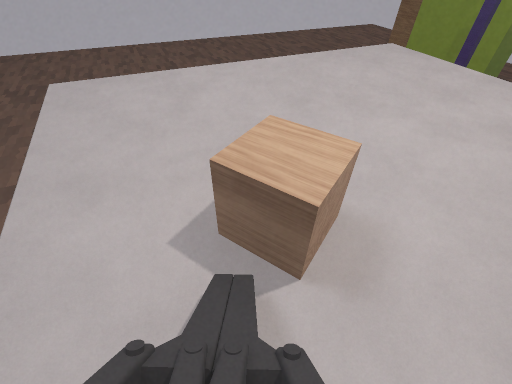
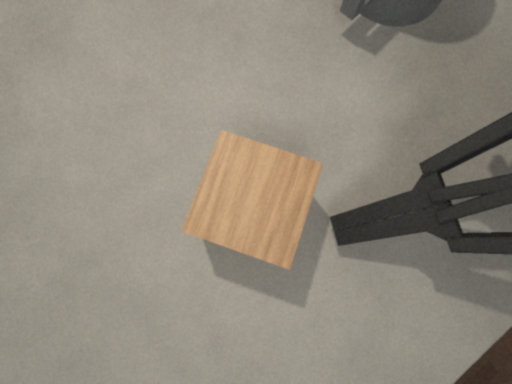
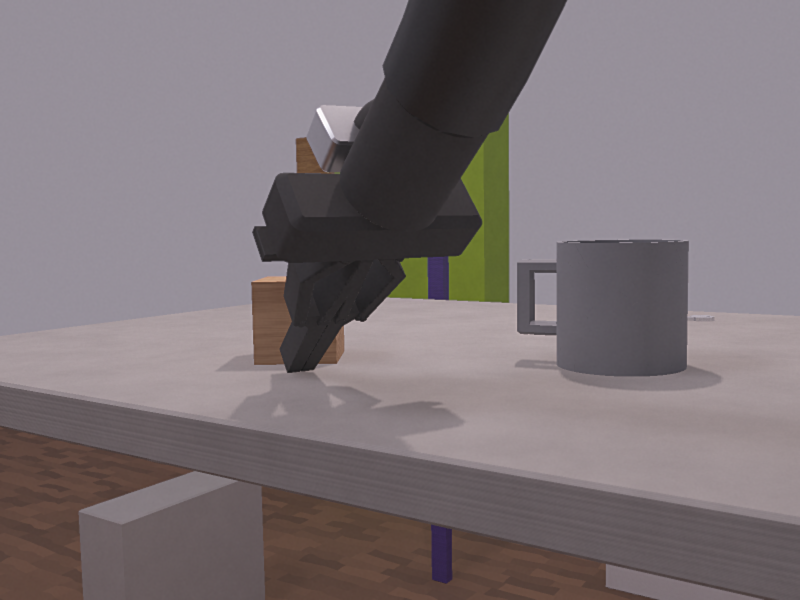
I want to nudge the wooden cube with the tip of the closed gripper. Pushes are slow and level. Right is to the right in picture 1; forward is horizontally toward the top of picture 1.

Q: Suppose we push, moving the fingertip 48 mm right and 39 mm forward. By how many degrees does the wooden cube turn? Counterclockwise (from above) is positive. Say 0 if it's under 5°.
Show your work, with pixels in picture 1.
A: The push goes from (233, 293) to (317, 232).
In picture 1, it goes mostly right.
The center of mass is at (284, 192). Projected to the push's height, it's at (281, 215).
The push's line passes below the center of mass.
Pushing right, below the center of mass, turns it counterclockwise.
Answer: 44
